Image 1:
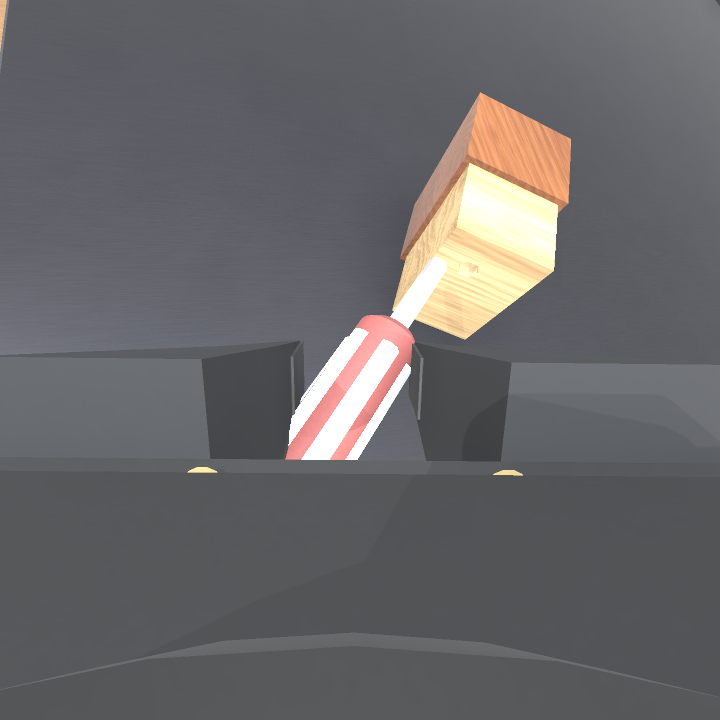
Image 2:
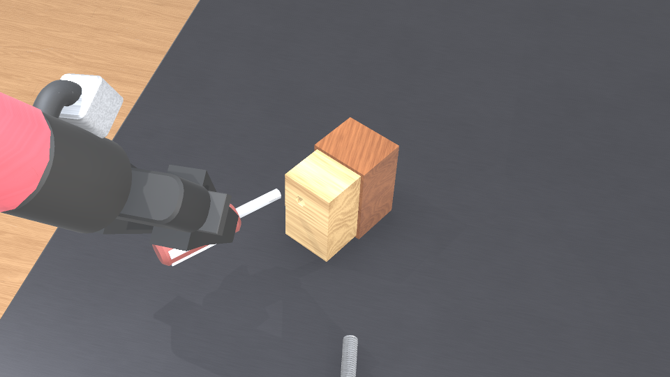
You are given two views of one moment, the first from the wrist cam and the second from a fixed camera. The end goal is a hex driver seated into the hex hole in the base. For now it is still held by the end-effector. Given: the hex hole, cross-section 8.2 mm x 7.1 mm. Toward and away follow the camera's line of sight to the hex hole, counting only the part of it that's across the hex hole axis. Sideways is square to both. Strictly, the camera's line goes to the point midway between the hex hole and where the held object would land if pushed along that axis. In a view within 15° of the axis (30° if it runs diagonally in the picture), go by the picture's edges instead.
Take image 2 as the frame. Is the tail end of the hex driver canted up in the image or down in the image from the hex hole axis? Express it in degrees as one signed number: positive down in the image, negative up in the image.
-12

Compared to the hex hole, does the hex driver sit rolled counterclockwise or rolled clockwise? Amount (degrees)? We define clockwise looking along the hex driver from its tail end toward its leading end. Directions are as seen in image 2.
Counterclockwise, 16°

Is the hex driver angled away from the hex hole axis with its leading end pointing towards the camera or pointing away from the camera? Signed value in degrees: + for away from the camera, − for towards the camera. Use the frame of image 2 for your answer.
-12

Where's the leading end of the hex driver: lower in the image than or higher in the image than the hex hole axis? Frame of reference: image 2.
Higher

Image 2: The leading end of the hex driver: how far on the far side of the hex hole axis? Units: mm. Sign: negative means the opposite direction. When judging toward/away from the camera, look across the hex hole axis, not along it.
+3.5

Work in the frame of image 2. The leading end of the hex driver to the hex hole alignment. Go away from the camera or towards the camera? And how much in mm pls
Towards, 3.5 mm
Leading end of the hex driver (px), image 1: [438, 263]
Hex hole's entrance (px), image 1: [467, 269]
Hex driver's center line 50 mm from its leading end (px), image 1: [369, 366]
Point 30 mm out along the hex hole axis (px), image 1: [456, 334]
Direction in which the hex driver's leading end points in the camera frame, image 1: [0.52, -0.76, 0.39]
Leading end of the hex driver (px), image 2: [279, 192]
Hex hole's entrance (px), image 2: [300, 201]
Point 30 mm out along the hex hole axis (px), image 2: [270, 225]
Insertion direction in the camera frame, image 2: [0.65, -0.54, 0.54]
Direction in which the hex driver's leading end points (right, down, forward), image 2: [0.84, -0.42, 0.35]
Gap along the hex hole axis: 7.1 mm
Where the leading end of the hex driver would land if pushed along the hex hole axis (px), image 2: [286, 187]
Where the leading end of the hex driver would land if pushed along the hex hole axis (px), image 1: [442, 249]

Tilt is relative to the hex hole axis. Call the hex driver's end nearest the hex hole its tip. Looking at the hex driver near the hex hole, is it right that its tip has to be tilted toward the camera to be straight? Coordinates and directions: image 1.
Yes

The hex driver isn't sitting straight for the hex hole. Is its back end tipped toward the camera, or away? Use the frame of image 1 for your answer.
Toward
